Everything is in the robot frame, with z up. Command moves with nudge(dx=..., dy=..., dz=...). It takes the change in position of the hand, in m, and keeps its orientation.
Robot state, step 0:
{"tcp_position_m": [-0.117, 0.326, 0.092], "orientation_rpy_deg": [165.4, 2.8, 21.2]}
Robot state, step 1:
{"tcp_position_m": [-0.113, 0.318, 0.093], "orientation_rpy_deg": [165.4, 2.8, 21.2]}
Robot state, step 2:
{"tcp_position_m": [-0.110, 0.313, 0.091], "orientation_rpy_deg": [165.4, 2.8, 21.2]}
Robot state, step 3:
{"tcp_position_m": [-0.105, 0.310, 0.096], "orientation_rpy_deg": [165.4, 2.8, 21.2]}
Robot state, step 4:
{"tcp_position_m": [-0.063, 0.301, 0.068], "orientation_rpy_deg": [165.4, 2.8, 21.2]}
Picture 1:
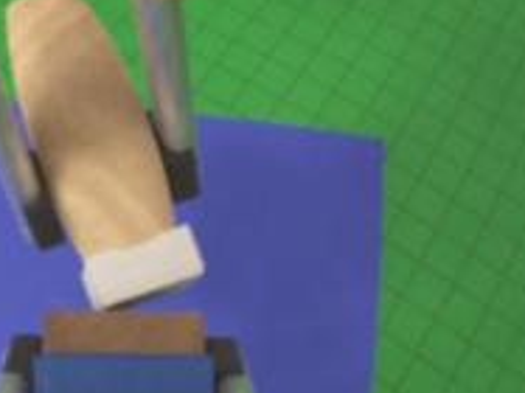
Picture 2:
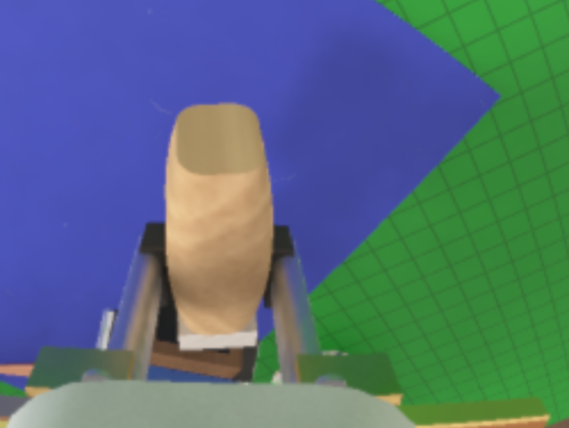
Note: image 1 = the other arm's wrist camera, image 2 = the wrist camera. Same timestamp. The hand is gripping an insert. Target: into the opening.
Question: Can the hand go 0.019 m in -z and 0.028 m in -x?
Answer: nudge(dx=-0.028, dy=0.000, dz=-0.019)
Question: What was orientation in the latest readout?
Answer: [165.4, 2.8, 21.2]
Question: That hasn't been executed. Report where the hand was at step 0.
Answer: [-0.117, 0.326, 0.092]
